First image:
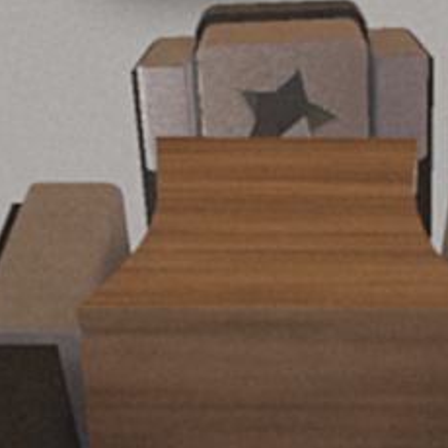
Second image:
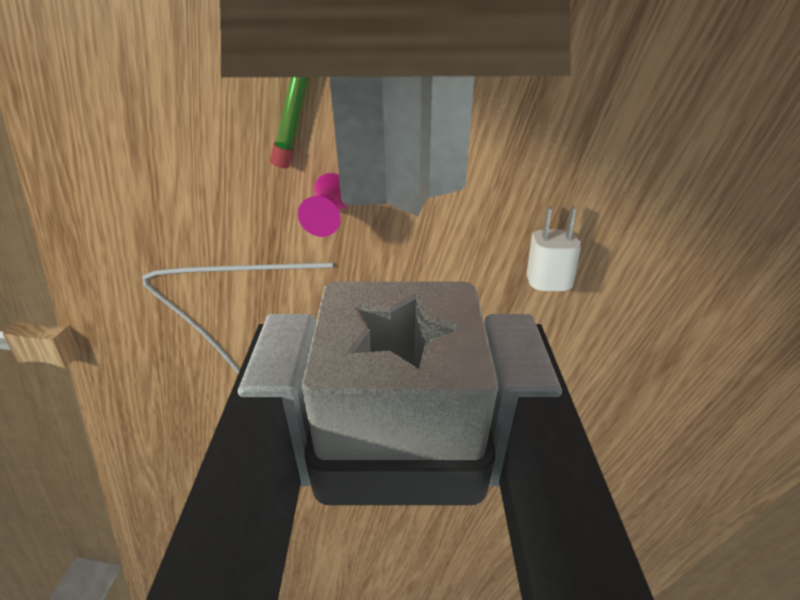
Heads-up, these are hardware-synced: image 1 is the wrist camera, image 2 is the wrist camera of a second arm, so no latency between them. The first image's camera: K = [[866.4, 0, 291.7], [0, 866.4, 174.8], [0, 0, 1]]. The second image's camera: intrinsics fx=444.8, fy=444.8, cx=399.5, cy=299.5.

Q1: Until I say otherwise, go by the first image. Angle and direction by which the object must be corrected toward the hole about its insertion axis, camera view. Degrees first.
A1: 3° counterclockwise

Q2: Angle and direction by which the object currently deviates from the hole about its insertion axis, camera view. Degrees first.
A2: 3° clockwise
